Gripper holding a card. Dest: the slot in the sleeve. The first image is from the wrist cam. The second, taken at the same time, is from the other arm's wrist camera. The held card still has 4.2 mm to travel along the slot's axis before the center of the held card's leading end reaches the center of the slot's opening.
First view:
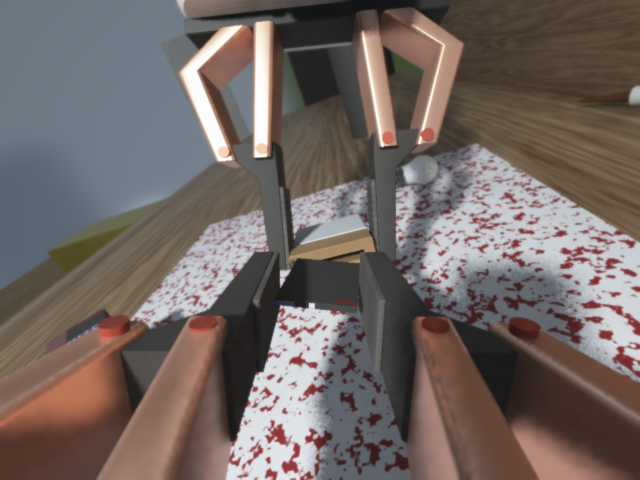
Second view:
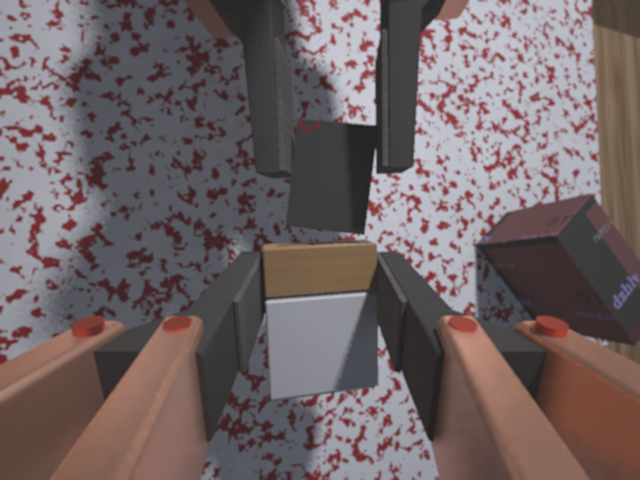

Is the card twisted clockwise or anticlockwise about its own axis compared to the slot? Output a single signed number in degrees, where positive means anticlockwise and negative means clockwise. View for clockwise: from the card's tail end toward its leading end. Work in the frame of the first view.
-17
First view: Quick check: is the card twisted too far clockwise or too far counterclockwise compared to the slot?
clockwise
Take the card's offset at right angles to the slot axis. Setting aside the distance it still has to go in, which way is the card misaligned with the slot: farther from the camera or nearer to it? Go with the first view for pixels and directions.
Nearer
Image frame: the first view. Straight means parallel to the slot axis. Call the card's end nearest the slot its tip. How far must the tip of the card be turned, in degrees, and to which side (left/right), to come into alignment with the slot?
8 degrees, left
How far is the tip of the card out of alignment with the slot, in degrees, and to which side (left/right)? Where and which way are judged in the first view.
8 degrees, right
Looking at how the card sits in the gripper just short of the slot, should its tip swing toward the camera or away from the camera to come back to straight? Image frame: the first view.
Its tip should swing 2° away from the camera.
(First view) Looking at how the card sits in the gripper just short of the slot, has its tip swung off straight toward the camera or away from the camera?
Its tip has swung 2° toward the camera.
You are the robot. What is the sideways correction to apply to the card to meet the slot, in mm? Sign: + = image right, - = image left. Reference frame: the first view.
+2.1 mm
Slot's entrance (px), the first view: [333, 260]
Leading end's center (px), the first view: [328, 262]
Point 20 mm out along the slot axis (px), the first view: [336, 281]
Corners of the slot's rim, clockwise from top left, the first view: [301, 264], [364, 249], [366, 257], [303, 272]
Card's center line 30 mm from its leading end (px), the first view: [316, 302]
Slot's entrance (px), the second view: [318, 243]
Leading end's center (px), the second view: [324, 230]
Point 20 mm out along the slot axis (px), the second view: [316, 177]
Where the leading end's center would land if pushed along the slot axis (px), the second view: [325, 243]
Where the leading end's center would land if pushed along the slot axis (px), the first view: [328, 259]
